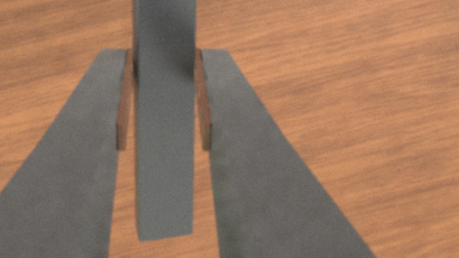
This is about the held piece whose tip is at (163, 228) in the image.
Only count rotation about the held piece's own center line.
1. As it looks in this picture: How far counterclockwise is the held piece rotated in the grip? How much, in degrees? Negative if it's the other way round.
12
